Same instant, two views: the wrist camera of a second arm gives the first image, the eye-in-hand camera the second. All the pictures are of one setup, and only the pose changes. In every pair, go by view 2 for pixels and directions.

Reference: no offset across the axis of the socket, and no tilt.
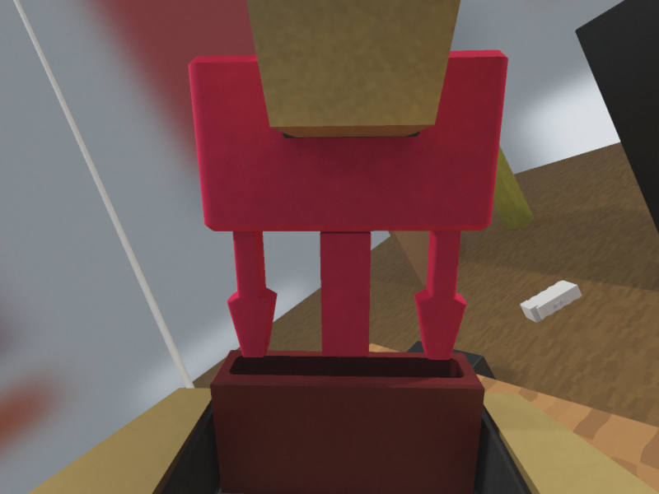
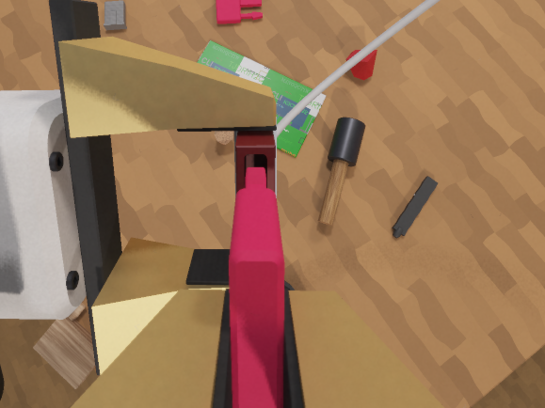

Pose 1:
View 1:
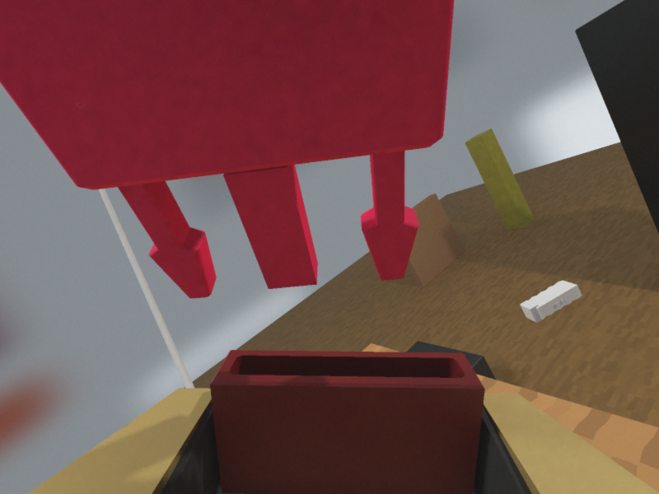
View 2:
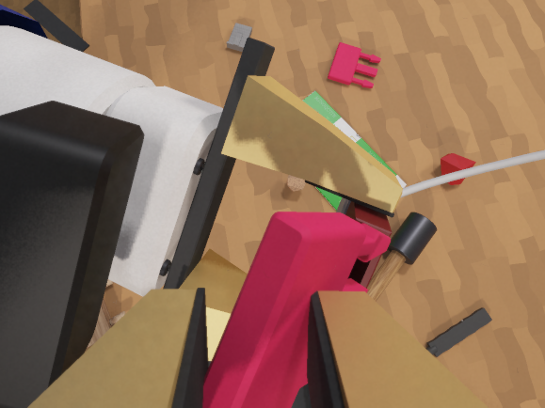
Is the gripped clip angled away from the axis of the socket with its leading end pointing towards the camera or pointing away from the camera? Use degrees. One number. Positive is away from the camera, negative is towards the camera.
18
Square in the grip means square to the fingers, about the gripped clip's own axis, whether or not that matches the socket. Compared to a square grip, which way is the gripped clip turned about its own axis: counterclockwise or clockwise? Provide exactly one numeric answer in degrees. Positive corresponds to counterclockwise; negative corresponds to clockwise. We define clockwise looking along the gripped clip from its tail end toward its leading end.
-28
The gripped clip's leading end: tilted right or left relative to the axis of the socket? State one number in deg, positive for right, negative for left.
23
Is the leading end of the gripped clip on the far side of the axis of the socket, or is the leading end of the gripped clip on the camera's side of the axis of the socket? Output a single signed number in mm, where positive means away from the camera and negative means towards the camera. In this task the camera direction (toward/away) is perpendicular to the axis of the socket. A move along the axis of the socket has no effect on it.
-7.4
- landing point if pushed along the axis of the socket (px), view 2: [352, 267]
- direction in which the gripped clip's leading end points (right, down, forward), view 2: [0.62, 0.18, 0.77]

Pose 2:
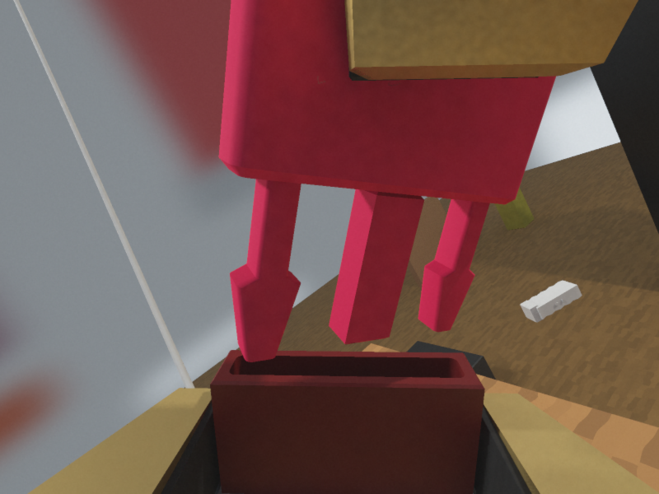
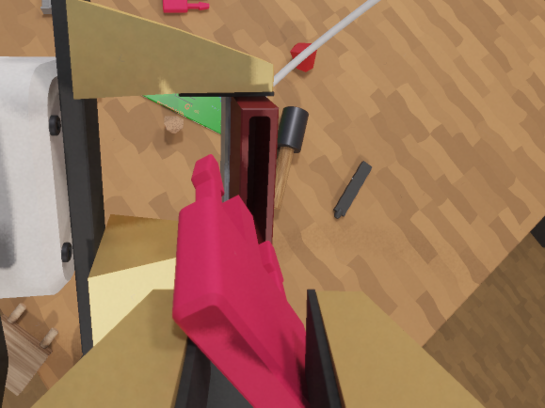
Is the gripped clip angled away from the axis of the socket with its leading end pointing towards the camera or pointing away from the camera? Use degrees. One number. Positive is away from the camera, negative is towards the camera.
-9
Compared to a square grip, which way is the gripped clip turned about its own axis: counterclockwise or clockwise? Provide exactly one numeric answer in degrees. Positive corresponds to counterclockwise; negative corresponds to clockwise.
27
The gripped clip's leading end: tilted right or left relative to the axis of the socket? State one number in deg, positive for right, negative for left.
6
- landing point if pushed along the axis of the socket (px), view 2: [232, 192]
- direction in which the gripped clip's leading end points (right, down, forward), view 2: [-0.08, -0.42, 0.90]

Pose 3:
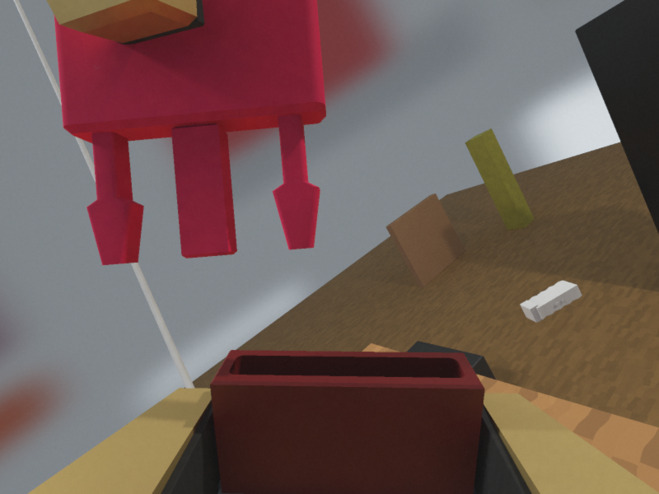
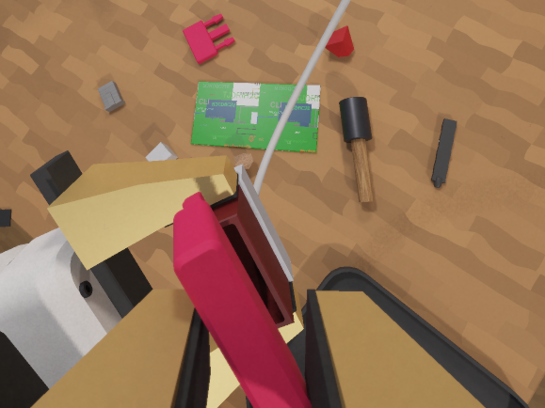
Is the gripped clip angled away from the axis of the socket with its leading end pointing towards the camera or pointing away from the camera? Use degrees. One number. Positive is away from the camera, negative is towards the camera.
11
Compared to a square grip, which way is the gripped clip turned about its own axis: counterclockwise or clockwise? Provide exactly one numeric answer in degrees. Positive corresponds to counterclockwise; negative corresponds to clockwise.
27
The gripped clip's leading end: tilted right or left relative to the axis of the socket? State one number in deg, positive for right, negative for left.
-10
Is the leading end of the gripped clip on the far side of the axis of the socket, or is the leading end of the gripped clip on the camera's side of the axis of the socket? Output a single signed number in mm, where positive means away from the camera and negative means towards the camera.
-19.9
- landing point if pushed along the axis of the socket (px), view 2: [227, 216]
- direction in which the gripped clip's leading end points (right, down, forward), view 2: [-0.15, -0.08, 0.99]
